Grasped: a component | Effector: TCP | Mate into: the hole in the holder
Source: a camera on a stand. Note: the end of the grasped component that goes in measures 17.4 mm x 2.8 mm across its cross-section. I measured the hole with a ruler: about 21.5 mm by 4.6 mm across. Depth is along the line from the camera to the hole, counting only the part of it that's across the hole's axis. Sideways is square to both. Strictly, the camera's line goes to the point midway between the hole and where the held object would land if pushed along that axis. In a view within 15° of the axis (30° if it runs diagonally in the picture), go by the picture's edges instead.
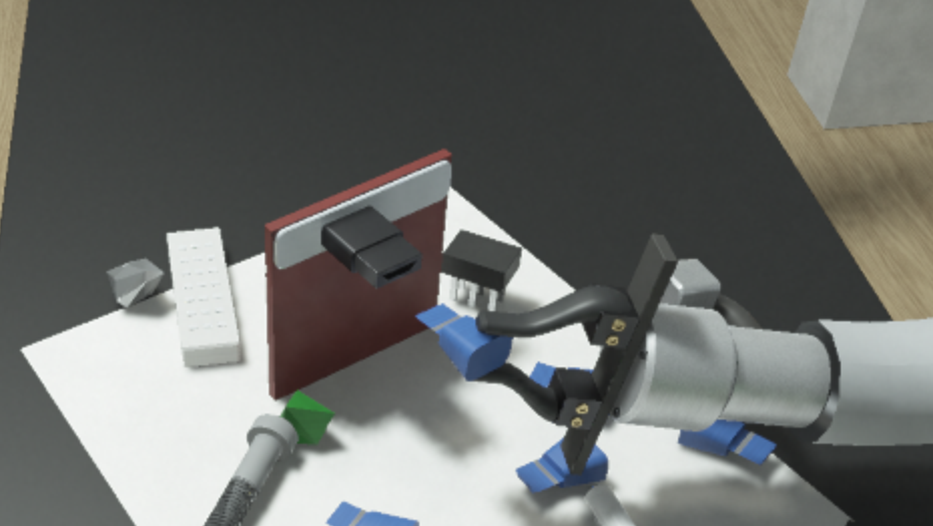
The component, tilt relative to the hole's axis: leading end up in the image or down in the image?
Down
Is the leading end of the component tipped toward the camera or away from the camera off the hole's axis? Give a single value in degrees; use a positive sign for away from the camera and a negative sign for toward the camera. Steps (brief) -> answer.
If it were straight, the component would be seen about 56° from end-on
It's seen about 58° from end-on
Its rear end leans 58 - 56 = 2° away from the camera, so its leading end points toward the camera
=> -2
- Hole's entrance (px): [399, 271]
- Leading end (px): [428, 311]
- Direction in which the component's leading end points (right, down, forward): [-0.55, -0.53, 0.65]
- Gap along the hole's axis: 29.0 mm
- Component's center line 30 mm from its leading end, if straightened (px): [471, 348]
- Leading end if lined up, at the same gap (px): [438, 304]
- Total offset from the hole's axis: 5.5 mm
